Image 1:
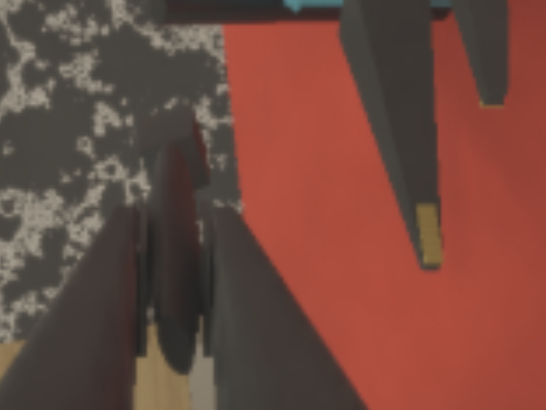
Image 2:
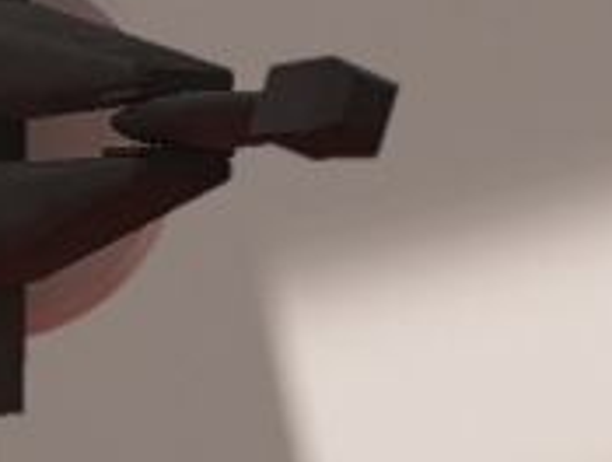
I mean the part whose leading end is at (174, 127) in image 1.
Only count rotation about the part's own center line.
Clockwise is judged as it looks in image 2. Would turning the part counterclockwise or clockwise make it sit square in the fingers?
Counterclockwise
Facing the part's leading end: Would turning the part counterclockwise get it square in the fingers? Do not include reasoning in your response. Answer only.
Yes
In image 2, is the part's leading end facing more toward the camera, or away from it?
Toward
